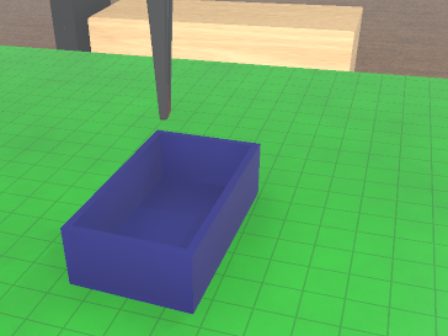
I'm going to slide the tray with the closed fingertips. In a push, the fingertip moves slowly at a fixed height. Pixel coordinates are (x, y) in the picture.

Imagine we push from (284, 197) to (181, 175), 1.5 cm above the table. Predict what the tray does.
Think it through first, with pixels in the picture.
In the picture, it goes mostly left.
The center of mass is at (172, 215). Projected to the push's height, it's at (172, 210).
The push's line passes above the center of mass.
Pushing left, above the center of mass, turns it counterclockwise.
Answer: It slides, and turns counterclockwise by about 35° (seen from above).
